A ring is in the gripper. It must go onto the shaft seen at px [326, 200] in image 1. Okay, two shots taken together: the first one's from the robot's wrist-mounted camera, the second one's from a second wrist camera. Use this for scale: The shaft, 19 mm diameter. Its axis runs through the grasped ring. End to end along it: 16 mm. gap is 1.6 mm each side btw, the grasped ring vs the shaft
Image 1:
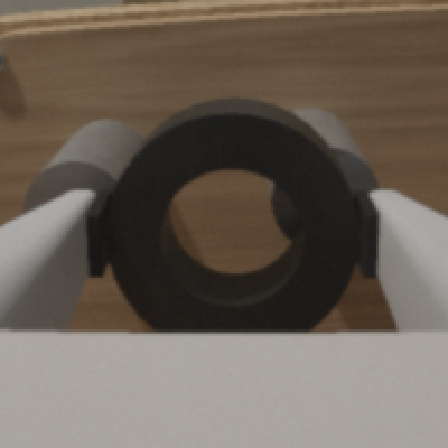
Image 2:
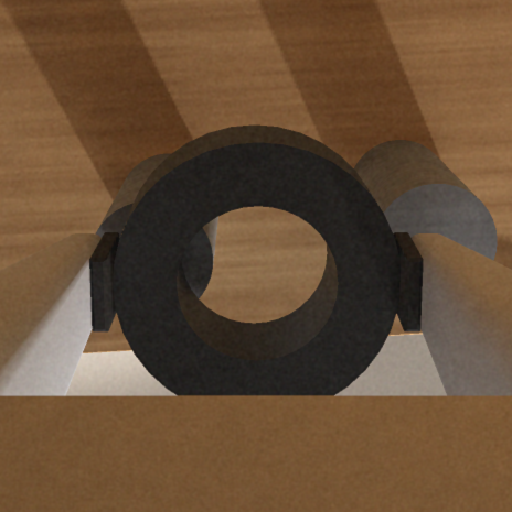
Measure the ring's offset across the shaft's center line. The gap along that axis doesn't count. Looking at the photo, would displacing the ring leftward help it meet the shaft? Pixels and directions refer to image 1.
No
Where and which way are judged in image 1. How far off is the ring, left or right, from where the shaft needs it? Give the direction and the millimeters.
15.8 mm left
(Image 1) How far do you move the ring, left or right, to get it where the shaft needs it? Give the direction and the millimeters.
15.8 mm right
